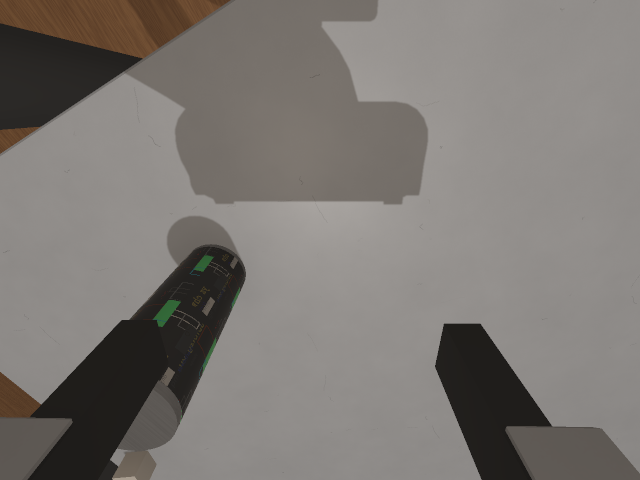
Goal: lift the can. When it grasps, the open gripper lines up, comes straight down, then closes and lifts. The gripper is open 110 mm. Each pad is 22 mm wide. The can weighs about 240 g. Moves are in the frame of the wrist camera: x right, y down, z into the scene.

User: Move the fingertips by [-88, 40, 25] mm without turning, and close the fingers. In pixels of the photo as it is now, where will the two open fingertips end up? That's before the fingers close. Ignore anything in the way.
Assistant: [12, 405] and [236, 408]

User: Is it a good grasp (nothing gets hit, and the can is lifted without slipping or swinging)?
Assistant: Yes.

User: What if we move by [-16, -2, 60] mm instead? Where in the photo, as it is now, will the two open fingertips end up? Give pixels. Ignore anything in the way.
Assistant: [189, 303] and [371, 305]

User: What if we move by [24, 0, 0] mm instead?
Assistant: [223, 339] and [497, 342]
